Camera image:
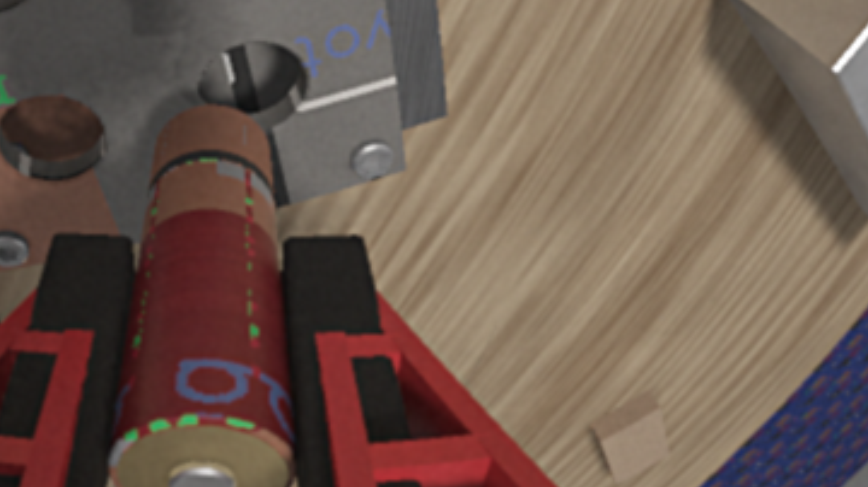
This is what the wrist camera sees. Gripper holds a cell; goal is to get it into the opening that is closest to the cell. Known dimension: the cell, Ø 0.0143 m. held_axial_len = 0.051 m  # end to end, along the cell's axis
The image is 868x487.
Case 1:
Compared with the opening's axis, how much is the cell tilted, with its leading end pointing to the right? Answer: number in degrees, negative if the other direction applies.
7
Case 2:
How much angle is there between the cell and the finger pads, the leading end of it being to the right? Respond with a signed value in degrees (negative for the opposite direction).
0
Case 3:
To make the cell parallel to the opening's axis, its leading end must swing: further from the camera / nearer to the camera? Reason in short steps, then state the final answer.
If it were straight, the cell would be seen about 40° from end-on
It's seen about 31° from end-on
Its rear end leans 40 - 31 = 9° nearer to the camera, so its leading end points further from the camera
So: nearer
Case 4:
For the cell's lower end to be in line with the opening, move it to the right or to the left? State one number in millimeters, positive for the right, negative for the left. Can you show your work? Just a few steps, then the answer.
Leading end at [212, 153], opening at [253, 91]
Gap along the axis ≈ 14.0 mm
Pushed straight in, it lands at [197, 90]
Its miss has a component of 53.8 px to the left
Scale that way ≈ 7.2 px/mm
Offset = 53.8 / 7.2 = 7.5 mm
So: 7.5
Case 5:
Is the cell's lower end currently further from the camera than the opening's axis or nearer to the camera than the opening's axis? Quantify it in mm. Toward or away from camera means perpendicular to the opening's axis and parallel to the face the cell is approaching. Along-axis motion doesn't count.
2.6 mm nearer
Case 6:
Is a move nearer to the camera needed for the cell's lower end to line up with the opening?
no
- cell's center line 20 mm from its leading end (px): [209, 250]
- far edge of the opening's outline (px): [264, 132]
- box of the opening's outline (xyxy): [198, 44, 308, 135]
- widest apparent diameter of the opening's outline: 112 px
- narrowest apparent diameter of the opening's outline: 88 px
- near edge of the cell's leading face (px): [198, 104]
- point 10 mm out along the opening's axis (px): [267, 134]
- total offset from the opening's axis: 7.9 mm
